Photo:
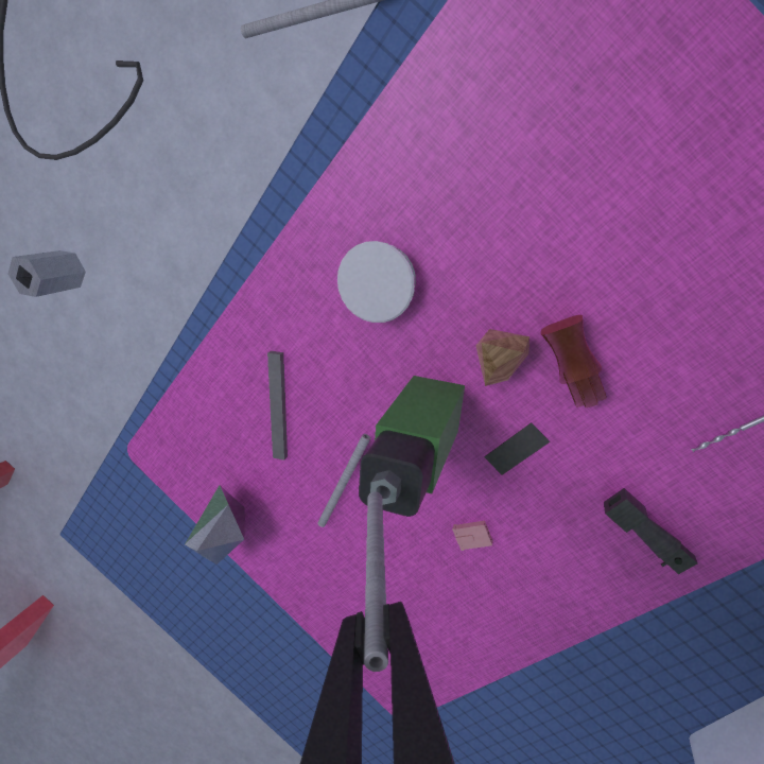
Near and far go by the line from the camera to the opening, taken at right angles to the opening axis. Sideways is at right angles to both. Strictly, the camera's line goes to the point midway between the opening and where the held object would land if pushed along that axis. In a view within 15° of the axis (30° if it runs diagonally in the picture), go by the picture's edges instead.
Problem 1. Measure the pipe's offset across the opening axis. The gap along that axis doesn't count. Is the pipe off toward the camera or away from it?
toward
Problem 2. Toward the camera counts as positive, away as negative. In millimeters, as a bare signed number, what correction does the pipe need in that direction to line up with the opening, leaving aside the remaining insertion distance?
-3.8
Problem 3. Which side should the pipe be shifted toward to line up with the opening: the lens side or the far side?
the far side
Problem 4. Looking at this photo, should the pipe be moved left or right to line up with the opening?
It should be moved right.
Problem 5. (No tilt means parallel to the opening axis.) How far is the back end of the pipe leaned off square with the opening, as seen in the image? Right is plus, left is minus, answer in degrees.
13.9°
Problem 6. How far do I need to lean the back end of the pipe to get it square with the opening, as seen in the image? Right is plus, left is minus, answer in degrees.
-13.9°
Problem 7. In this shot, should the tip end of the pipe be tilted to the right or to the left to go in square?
It should be tilted to the right.
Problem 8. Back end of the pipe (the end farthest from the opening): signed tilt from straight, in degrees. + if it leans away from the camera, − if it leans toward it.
-15.3°
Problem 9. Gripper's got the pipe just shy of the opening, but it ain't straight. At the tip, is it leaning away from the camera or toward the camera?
Away
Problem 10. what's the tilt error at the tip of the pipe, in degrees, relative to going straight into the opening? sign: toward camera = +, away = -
-15.3°
